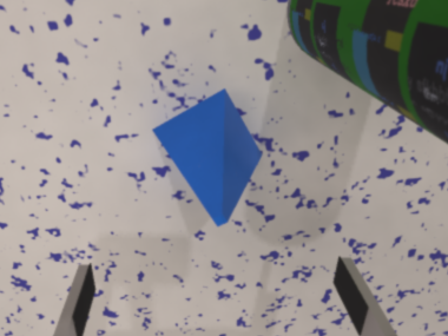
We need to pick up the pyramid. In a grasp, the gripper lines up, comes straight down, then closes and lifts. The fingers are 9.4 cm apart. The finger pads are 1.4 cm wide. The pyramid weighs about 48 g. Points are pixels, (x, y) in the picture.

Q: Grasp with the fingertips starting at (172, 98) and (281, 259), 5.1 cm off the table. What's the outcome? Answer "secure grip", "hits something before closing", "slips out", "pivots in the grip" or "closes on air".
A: secure grip
